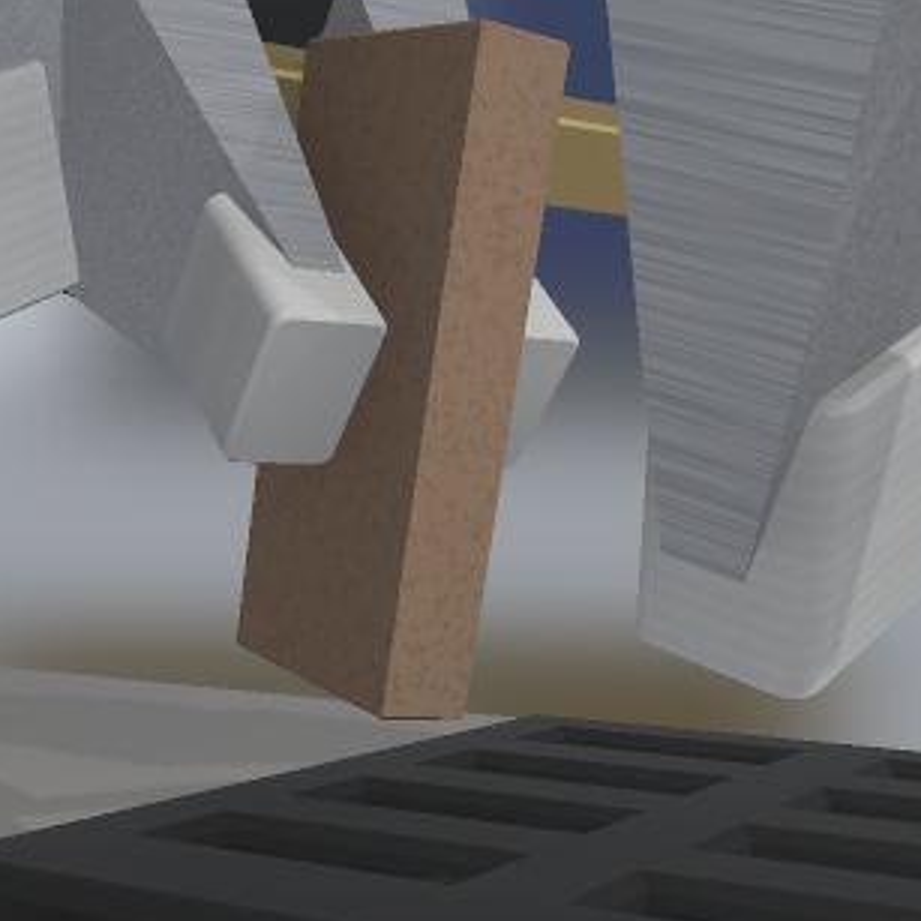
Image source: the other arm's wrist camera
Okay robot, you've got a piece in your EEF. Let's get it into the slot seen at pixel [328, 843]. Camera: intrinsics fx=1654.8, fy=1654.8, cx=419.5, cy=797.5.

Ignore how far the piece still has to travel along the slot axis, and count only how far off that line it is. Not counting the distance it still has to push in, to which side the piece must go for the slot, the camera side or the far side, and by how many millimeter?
To the camera side, 13.7 mm.
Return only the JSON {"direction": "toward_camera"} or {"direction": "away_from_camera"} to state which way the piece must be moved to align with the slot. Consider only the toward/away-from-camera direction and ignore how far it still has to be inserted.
{"direction": "toward_camera"}
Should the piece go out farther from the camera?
No
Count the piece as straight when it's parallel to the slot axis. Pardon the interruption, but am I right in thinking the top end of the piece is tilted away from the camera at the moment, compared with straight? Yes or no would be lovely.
No
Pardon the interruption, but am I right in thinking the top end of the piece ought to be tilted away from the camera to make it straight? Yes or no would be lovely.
Yes
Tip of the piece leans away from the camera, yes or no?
Yes
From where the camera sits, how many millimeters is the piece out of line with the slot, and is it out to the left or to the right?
1.2 mm, to the right
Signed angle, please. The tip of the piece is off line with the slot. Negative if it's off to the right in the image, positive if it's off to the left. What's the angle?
7°
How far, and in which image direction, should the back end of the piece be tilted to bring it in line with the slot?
7° to the left
